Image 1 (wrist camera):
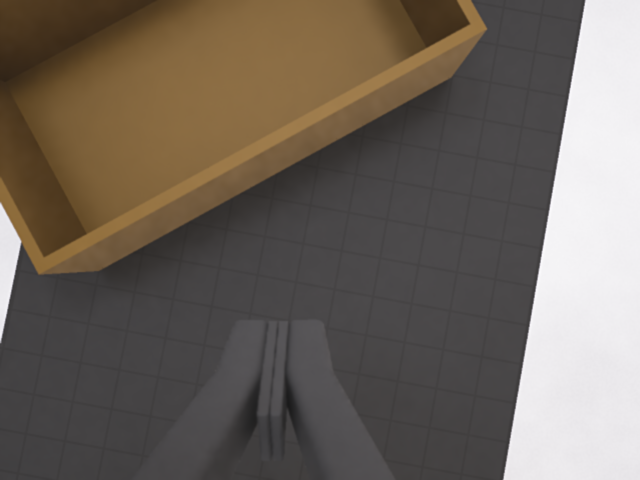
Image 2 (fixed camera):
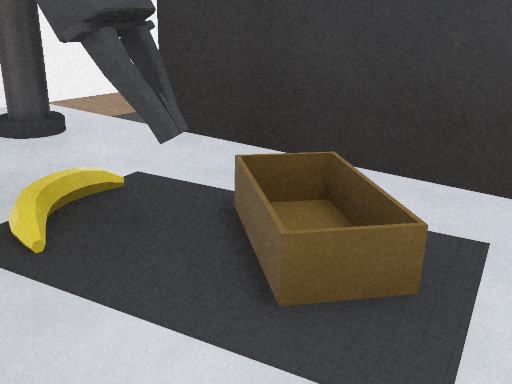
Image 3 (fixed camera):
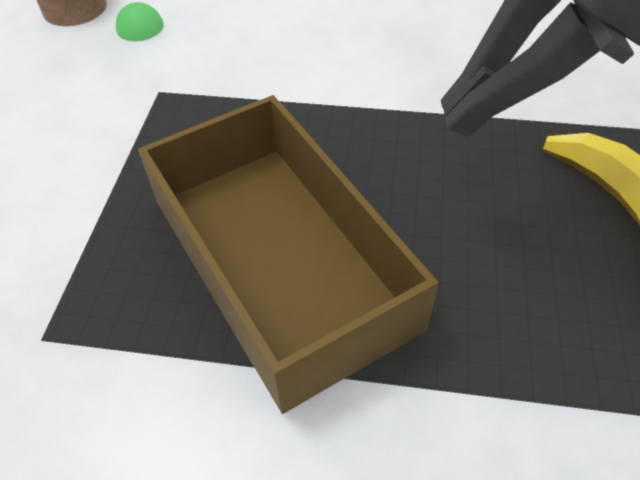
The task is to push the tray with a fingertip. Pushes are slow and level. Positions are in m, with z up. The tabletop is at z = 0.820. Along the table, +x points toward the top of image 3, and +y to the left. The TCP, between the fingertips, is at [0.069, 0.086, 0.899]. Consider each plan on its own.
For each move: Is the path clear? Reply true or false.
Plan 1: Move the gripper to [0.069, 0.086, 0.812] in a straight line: false
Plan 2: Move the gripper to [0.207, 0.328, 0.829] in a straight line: false
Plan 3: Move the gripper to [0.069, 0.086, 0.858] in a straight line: true
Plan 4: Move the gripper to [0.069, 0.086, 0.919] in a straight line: true
